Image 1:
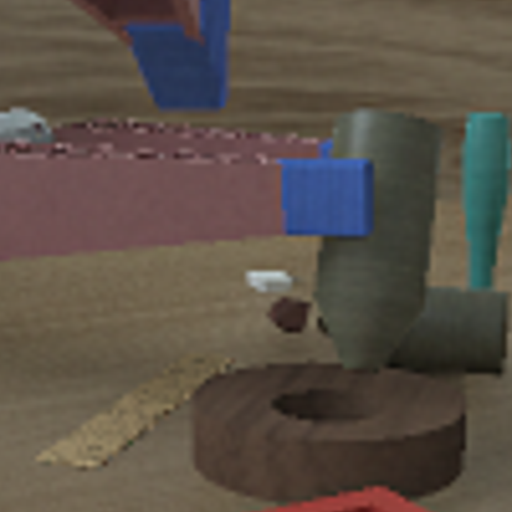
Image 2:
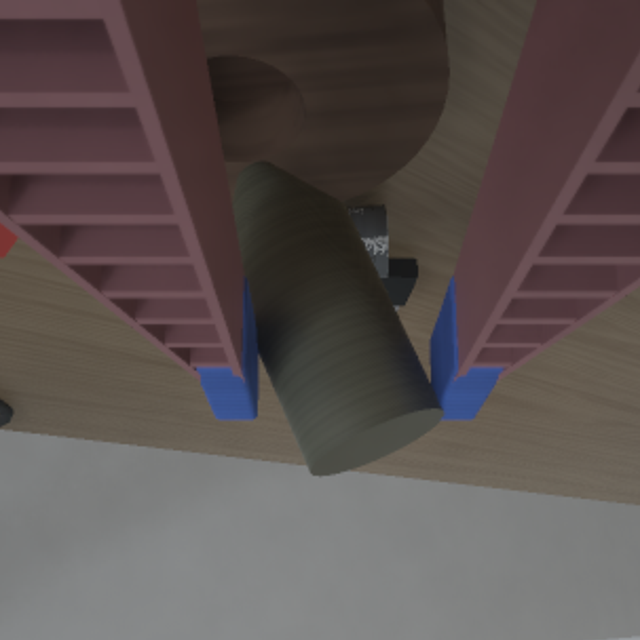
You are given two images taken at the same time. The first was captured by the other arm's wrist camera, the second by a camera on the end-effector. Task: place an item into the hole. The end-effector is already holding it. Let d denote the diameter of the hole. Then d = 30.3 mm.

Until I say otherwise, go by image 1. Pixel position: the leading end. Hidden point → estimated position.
(360, 370)
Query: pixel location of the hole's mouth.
(328, 405)
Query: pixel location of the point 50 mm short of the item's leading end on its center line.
(382, 187)
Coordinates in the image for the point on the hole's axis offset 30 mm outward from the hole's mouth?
(332, 294)
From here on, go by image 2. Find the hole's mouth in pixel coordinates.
(235, 114)
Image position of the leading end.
(256, 177)
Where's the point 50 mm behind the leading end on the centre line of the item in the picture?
(344, 373)
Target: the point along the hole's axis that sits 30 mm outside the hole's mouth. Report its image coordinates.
(239, 242)
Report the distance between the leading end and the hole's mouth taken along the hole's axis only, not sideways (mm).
9.6 mm
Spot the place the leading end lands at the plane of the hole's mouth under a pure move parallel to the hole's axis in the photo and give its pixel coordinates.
(254, 138)
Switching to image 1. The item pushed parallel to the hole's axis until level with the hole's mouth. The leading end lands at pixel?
(359, 404)
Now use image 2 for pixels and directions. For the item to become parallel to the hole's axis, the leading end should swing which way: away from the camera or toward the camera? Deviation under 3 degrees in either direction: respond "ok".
ok
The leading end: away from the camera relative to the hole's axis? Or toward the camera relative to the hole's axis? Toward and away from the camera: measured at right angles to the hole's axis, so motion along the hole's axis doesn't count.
away
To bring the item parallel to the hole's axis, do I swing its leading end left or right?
right
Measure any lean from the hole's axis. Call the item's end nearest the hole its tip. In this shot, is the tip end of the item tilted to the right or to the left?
It's tilted to the left.
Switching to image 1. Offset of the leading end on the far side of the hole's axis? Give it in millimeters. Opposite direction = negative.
1.4
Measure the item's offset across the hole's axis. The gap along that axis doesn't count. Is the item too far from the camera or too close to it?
Too far from the camera, by 1.4 mm.
